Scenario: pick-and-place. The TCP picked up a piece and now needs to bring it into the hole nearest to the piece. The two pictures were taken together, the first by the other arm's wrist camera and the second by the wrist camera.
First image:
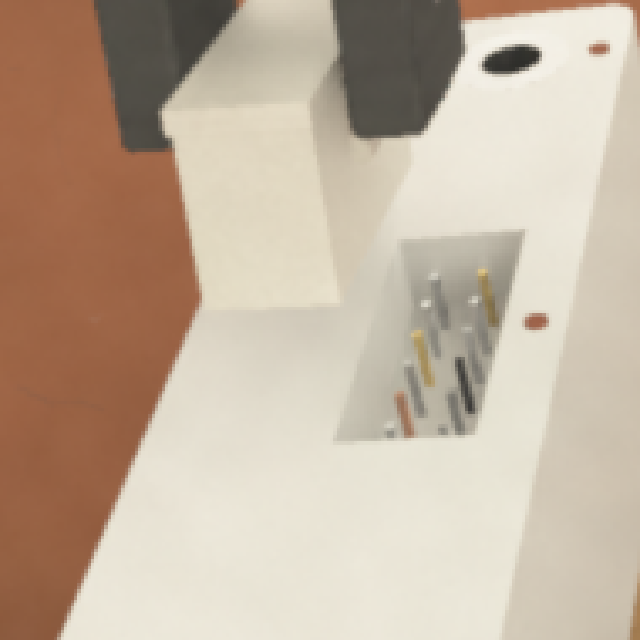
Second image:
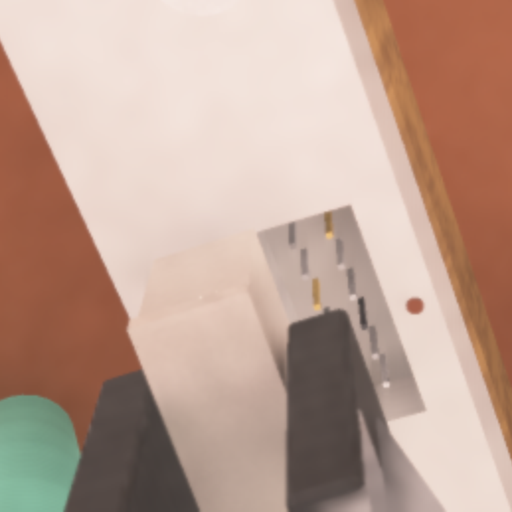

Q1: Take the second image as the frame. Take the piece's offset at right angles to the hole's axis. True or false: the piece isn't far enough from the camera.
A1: True

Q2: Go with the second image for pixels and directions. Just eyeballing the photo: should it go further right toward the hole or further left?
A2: It should go further right.

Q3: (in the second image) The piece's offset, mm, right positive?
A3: -10.0 mm

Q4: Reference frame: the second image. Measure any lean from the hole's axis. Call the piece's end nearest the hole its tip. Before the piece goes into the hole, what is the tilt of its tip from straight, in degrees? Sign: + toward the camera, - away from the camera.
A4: -9°

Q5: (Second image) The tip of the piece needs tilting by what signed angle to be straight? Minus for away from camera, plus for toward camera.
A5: +9°

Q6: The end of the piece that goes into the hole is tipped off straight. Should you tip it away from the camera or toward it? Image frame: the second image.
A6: toward
